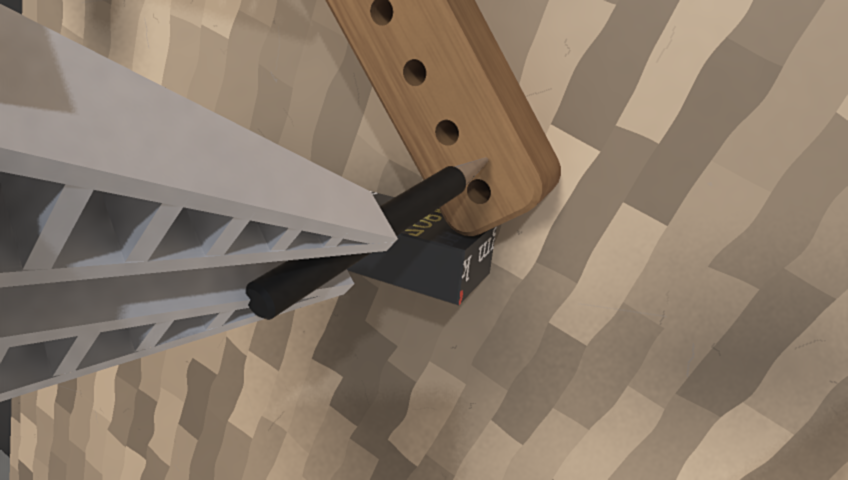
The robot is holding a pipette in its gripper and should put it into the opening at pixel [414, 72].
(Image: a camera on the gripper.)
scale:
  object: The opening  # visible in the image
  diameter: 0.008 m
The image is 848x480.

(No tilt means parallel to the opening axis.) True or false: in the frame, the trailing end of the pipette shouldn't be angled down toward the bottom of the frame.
True
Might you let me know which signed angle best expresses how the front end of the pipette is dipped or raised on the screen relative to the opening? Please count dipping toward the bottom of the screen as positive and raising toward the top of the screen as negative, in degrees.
-3°
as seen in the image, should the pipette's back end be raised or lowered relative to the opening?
it should be raised.
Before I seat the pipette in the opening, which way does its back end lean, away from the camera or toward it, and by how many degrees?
Away from the camera, by 12 degrees.
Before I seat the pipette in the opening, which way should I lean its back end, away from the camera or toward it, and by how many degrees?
Toward the camera, by 12 degrees.
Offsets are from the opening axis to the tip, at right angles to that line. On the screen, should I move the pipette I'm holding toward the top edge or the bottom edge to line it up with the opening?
top
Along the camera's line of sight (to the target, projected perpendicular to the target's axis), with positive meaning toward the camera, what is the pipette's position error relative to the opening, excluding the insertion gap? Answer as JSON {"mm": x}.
{"mm": 14}
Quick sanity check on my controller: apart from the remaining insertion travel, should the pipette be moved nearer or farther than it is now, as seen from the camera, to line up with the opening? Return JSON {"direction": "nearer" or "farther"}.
{"direction": "farther"}
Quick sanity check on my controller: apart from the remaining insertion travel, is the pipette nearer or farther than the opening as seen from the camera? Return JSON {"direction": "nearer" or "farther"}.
{"direction": "nearer"}
